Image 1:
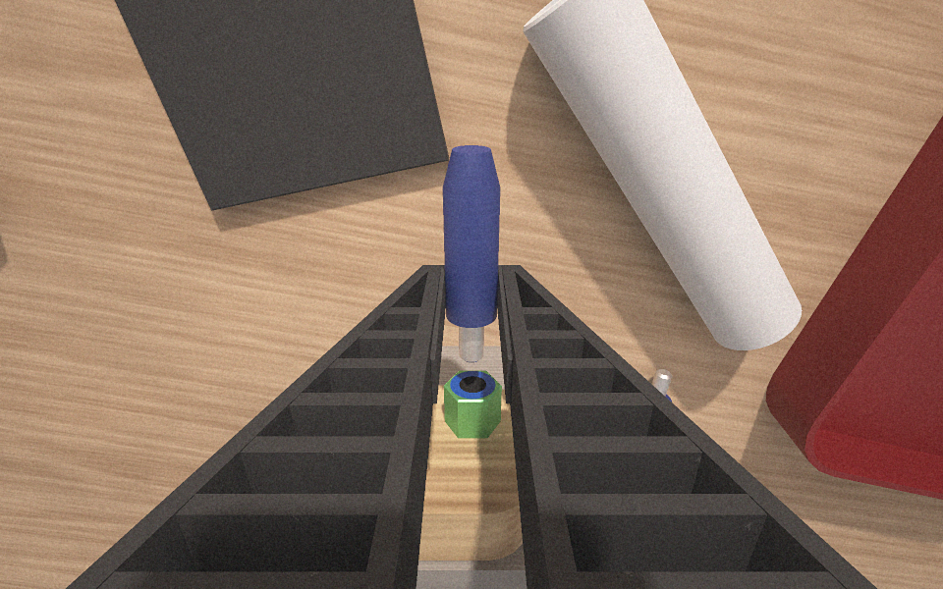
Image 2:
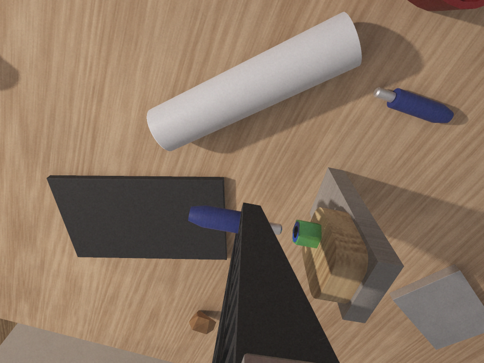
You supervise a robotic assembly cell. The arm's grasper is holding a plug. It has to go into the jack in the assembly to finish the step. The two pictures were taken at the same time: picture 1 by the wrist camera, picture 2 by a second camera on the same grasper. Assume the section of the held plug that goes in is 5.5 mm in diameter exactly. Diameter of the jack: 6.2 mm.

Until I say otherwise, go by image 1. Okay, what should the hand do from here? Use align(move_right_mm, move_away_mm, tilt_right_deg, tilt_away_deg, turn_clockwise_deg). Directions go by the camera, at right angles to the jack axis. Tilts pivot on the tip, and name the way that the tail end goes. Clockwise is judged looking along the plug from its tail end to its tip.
align(0.3, 0.2, 0, 0, 0)

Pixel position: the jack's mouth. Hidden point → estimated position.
(472, 384)

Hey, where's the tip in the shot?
(471, 357)

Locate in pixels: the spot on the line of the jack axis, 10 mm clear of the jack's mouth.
(472, 347)

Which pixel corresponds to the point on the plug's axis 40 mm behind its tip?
(471, 179)

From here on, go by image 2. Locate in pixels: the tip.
(281, 229)

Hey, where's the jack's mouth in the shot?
(295, 231)

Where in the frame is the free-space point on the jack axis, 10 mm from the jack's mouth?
(276, 228)

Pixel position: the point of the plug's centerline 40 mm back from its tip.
(200, 215)

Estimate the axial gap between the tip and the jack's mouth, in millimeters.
7.5 mm

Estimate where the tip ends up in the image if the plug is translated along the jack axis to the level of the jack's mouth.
(295, 232)

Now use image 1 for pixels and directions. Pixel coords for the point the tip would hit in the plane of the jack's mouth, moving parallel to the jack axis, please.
(471, 385)

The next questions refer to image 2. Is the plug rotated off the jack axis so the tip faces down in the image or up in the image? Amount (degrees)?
0 degrees
